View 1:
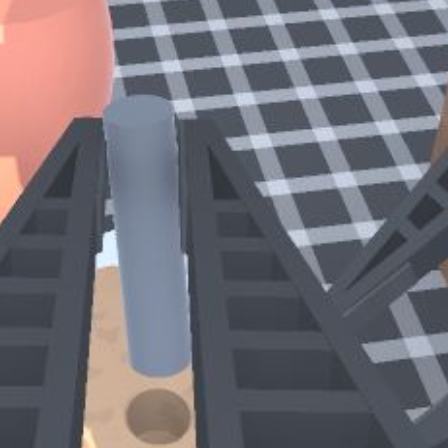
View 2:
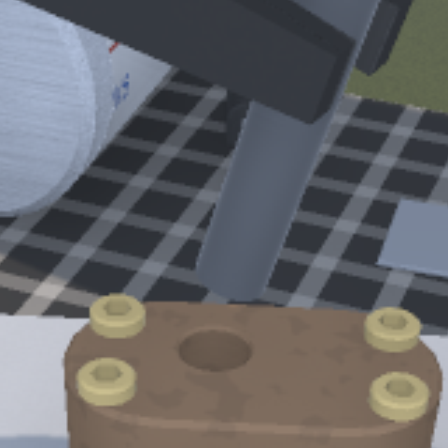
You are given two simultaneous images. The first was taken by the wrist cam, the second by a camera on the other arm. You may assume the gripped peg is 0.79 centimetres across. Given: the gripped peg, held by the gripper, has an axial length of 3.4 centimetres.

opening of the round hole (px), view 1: (158, 414)
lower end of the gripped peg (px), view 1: (160, 356)
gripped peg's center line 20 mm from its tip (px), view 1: (147, 217)
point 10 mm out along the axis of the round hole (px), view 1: (160, 365)
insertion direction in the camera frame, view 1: [-0.01, 0.79, 0.61]
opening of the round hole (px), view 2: (214, 348)
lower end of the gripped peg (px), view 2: (230, 277)
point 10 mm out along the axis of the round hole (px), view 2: (217, 269)
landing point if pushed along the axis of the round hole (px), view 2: (226, 353)
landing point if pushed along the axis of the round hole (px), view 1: (159, 402)

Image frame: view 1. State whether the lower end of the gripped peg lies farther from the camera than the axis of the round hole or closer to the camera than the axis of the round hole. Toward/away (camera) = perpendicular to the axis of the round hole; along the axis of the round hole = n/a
farther

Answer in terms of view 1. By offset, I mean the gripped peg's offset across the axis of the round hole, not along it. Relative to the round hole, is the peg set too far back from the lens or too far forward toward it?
Too far back from the lens, 1.6 mm.

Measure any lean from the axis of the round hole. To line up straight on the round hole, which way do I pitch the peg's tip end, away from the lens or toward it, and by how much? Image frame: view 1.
Away from the lens, 14°

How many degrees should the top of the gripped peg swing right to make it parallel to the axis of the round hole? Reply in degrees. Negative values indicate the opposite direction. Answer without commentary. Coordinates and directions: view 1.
+6

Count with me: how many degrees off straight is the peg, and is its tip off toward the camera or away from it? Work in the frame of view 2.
2 degrees, away from the camera.

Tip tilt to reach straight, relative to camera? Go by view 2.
2° toward the camera.
